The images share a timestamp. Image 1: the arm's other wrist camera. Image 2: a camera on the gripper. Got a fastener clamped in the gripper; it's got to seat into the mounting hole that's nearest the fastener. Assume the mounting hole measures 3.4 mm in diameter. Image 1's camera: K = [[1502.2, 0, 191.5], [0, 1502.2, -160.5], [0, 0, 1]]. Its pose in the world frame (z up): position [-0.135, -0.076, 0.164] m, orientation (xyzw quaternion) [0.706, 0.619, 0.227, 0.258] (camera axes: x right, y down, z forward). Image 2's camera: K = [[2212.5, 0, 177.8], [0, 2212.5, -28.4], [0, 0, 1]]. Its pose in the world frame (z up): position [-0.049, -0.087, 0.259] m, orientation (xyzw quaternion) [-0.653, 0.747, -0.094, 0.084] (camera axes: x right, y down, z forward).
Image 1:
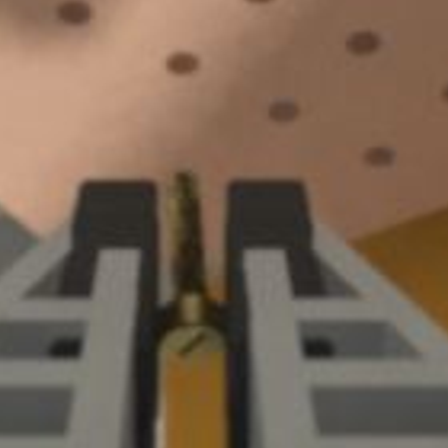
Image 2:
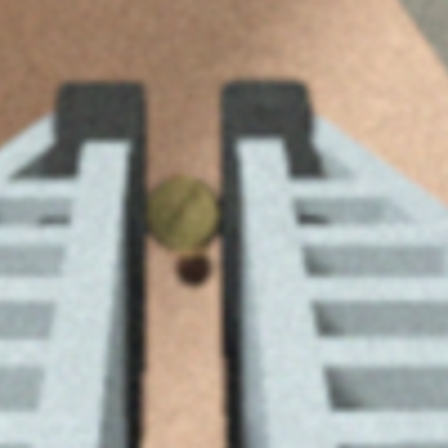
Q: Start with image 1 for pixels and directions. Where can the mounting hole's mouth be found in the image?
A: (182, 64)

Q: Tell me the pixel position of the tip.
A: (183, 179)

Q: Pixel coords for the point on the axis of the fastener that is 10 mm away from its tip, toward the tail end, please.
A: (189, 276)

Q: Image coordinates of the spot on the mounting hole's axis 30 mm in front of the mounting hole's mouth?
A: (180, 346)

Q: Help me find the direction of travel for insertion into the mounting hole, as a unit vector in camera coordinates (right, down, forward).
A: [0.00, -0.65, 0.76]

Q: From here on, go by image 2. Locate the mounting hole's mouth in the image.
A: (194, 268)

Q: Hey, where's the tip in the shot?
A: (193, 241)

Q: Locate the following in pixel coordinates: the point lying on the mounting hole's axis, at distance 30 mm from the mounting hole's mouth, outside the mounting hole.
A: (195, 219)

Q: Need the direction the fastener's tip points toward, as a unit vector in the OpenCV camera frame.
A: [0.06, 0.25, 0.97]

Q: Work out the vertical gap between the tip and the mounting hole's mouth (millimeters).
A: 13.1

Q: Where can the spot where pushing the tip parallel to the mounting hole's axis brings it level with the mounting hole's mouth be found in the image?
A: (192, 261)

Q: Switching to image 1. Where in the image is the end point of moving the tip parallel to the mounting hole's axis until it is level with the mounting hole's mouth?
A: (183, 68)

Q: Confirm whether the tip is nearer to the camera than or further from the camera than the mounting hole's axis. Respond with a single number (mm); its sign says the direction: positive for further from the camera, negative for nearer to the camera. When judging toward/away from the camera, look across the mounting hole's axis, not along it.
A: 0.6

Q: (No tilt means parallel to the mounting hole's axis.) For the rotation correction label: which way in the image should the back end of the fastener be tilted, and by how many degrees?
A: Left, 3°

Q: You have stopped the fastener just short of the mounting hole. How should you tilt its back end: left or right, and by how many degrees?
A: Left, 3°

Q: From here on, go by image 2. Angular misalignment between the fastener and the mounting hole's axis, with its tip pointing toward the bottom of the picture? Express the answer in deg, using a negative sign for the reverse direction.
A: 0
